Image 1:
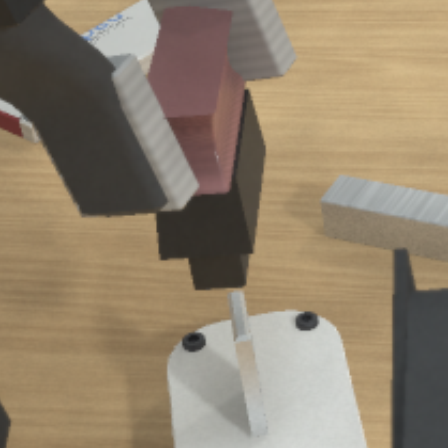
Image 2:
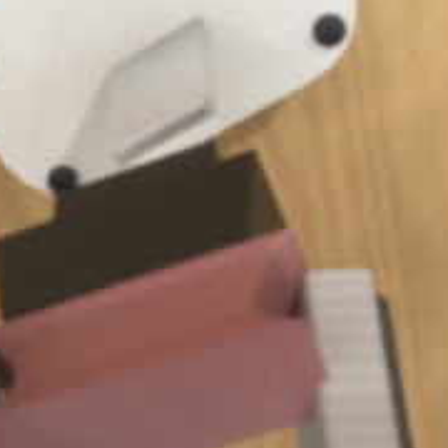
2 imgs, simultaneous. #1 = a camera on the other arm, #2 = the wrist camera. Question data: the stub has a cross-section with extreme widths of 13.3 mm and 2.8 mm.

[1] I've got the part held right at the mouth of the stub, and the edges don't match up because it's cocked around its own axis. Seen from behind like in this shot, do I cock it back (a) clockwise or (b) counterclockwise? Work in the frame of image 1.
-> b
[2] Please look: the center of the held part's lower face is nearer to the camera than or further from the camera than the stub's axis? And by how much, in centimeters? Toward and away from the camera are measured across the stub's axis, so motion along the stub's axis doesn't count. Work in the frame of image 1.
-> 0.2 cm further
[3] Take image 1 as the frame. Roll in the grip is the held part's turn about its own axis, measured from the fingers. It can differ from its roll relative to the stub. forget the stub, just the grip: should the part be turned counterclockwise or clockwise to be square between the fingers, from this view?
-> clockwise
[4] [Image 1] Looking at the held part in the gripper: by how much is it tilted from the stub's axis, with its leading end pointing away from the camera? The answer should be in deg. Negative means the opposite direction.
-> 0
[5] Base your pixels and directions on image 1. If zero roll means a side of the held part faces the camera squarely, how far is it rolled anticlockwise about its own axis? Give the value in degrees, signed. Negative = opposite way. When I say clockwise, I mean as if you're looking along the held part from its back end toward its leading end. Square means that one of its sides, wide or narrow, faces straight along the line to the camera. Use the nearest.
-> -11
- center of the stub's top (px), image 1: [238, 313]
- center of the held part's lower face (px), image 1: [225, 254]
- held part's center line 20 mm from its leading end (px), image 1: [206, 153]
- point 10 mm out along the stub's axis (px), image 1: [229, 265]
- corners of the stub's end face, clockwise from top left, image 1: [230, 292], [238, 290], [246, 334], [237, 336]
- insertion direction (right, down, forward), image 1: [0.08, 0.81, 0.58]
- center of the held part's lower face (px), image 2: [146, 196]
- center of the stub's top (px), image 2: [161, 134]
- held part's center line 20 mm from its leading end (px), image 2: [146, 303]
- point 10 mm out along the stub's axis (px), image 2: [162, 180]
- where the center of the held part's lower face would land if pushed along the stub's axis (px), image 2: [146, 146]
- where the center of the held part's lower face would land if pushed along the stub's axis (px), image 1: [234, 304]
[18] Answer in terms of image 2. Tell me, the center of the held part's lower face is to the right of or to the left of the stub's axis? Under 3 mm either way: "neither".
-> neither
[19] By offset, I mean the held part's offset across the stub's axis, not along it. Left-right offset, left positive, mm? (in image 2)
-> 2 mm
